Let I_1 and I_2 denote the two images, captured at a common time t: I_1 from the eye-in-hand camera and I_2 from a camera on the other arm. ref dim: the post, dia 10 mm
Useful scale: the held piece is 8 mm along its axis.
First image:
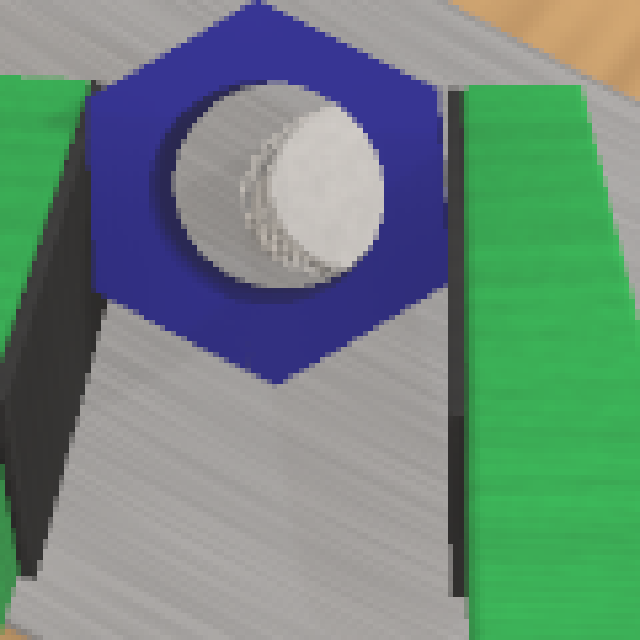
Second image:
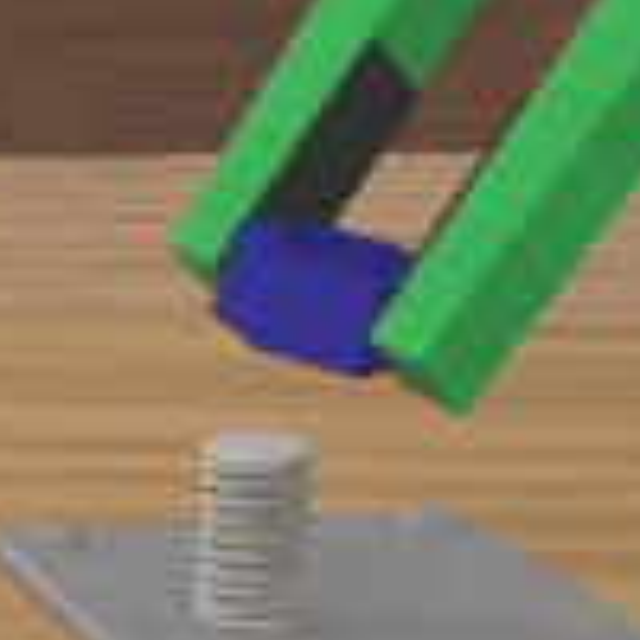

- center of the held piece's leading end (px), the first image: [281, 185]
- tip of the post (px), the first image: [355, 187]
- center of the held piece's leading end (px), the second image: [313, 342]
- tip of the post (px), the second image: [258, 443]
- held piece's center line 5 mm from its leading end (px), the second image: [328, 288]
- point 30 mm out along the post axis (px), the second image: [277, 105]
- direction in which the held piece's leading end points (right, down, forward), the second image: [-0.22, 0.91, 0.34]
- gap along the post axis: 9.9 mm
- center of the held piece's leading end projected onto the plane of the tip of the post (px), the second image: [306, 454]
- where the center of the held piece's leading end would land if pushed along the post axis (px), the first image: [262, 194]
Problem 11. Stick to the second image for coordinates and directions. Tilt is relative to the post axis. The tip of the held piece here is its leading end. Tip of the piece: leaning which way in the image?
Left
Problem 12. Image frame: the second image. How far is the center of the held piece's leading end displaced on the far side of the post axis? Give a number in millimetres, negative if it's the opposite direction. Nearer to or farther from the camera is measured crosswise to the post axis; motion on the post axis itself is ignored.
-2.9
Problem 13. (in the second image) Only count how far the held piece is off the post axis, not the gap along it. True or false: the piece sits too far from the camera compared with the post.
False
